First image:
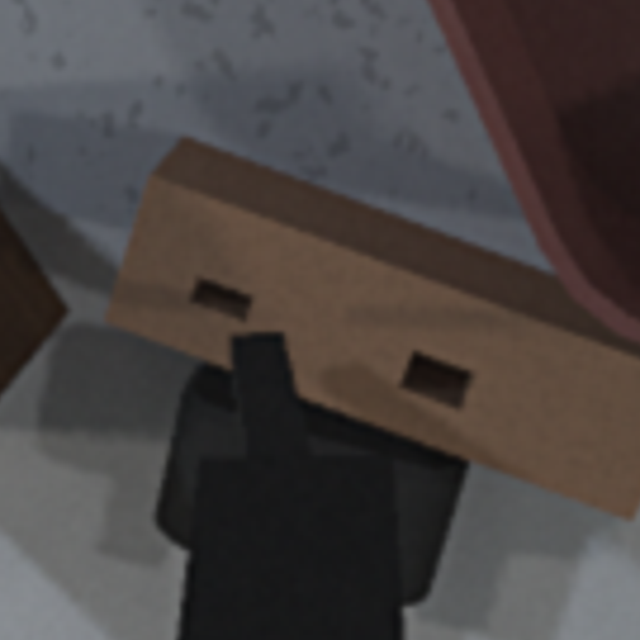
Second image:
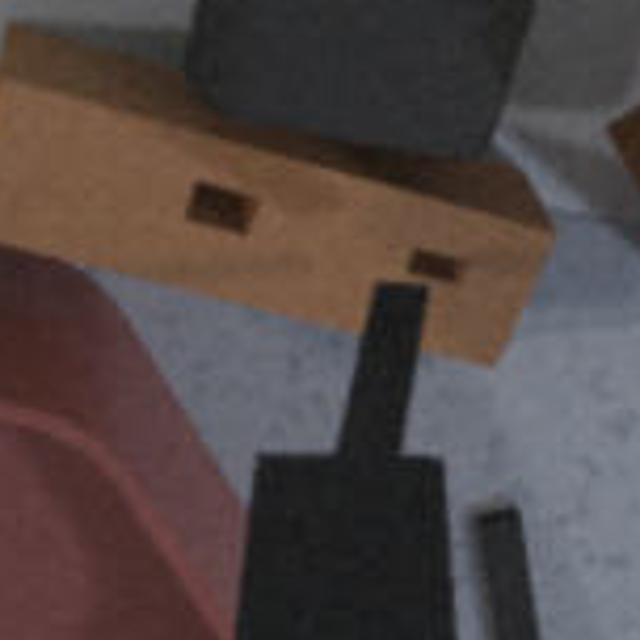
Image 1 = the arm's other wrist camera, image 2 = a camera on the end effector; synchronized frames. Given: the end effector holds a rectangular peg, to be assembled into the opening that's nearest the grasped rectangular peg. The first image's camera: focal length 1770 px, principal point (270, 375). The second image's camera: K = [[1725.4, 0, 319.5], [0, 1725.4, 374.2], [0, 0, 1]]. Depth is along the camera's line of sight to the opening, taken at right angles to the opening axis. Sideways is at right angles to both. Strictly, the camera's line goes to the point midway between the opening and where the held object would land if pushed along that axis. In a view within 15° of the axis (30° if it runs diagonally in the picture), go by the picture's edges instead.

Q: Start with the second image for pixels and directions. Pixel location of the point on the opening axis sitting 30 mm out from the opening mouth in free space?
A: (481, 381)
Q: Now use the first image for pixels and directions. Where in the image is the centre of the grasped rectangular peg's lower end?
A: (256, 342)
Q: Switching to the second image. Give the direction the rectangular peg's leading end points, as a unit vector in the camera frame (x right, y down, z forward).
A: [0.13, -0.50, 0.86]
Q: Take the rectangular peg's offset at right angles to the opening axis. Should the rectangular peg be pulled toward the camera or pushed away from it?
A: pushed
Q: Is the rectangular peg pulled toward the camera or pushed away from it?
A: pulled
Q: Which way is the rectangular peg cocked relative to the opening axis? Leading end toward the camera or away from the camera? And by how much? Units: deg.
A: Away, 6°
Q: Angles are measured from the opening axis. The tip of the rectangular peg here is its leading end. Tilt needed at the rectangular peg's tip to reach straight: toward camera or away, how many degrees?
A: Toward, 6°
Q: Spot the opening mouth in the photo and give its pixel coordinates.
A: (437, 266)
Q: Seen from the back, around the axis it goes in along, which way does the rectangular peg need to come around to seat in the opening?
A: Clockwise
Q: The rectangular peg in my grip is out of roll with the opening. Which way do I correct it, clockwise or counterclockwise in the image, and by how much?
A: Clockwise, by 19°.
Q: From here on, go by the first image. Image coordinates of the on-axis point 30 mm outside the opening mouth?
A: (170, 383)
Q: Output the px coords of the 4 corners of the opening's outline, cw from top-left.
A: (197, 275), (254, 297), (245, 322), (189, 301)
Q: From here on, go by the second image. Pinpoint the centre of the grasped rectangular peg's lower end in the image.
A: (402, 291)
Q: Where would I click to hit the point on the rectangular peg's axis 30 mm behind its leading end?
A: (377, 408)
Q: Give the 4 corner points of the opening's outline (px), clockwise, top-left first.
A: (415, 247), (469, 261), (459, 285), (405, 271)
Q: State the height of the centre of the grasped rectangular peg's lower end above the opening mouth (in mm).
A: 10 mm
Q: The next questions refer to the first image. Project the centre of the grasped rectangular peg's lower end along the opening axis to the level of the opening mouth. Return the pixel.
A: (270, 315)
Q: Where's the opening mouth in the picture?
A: (221, 299)
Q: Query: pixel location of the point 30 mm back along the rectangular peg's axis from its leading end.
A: (275, 441)
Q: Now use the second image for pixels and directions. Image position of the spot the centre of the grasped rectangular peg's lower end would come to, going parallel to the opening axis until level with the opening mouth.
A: (390, 255)
